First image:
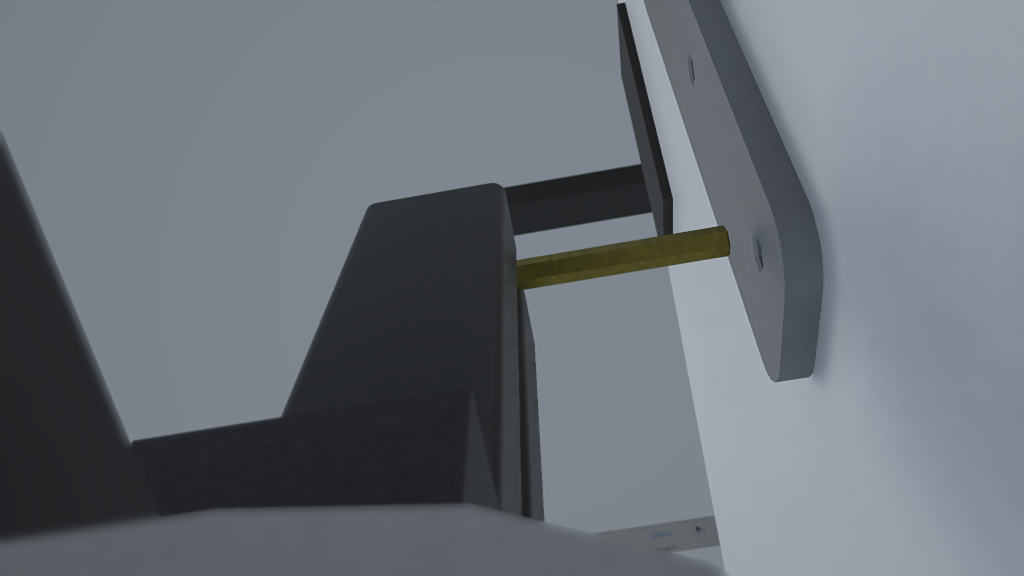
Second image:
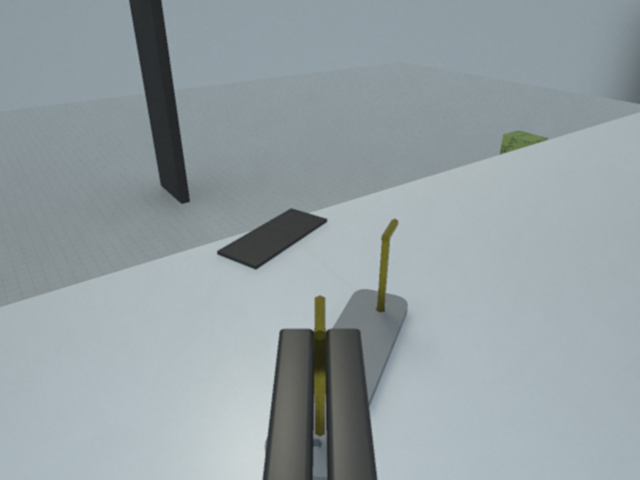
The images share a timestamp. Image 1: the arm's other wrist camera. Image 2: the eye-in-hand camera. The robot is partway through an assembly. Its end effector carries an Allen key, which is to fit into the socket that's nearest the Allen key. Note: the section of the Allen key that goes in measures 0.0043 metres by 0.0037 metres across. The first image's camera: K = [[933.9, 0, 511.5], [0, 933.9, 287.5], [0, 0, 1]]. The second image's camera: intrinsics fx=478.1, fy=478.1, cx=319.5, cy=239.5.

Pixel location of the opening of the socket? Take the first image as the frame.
(757, 252)
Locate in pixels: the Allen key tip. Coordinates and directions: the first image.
(727, 240)
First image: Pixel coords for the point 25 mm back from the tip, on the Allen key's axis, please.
(545, 270)
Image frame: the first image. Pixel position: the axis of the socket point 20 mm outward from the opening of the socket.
(610, 277)
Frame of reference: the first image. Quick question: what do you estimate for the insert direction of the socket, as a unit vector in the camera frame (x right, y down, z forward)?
[0.98, -0.16, -0.07]
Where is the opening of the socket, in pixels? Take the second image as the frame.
(315, 443)
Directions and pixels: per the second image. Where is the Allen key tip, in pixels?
(320, 432)
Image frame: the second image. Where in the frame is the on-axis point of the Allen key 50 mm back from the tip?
(320, 325)
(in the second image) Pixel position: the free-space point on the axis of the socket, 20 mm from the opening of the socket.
(315, 404)
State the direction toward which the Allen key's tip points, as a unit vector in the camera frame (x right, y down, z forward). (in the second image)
[0.00, 0.88, 0.48]
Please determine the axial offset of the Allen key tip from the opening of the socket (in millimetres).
3.5 mm
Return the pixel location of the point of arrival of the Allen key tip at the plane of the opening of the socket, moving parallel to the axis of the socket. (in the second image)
(320, 438)
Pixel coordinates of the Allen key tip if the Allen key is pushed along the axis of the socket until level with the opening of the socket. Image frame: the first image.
(753, 236)
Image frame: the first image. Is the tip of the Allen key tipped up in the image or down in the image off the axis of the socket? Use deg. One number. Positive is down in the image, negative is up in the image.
0.0
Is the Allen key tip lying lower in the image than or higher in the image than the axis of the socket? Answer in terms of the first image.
Higher
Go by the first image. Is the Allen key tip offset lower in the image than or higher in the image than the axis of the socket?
Higher
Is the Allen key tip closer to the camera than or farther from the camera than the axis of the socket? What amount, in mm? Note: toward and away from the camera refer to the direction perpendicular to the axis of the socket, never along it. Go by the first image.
Farther, 1.1 mm
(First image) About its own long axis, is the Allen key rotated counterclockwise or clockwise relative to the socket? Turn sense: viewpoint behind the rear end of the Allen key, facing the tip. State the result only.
Counterclockwise
